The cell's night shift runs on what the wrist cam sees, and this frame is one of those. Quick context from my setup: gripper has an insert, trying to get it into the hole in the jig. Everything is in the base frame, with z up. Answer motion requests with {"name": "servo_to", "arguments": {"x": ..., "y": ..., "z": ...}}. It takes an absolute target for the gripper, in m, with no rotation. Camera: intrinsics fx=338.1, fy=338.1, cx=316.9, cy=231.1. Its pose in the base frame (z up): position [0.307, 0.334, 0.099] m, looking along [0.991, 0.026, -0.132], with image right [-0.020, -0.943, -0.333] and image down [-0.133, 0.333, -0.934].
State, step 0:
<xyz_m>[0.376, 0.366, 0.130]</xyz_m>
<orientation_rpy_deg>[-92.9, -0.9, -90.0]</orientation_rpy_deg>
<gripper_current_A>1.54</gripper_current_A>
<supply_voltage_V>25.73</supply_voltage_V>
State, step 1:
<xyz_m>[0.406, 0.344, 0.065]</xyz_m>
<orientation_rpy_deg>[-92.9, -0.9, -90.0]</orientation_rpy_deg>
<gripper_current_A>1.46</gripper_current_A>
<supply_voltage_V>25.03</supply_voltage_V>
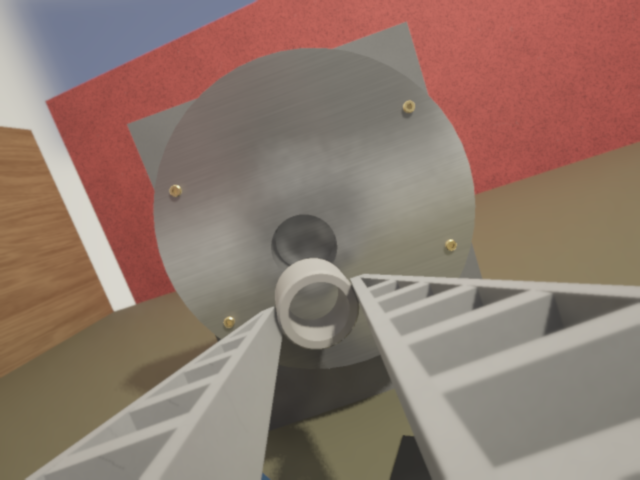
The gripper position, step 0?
[0.376, 0.366, 0.130]
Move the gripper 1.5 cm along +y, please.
{"name": "servo_to", "arguments": {"x": 0.406, "y": 0.359, "z": 0.065}}
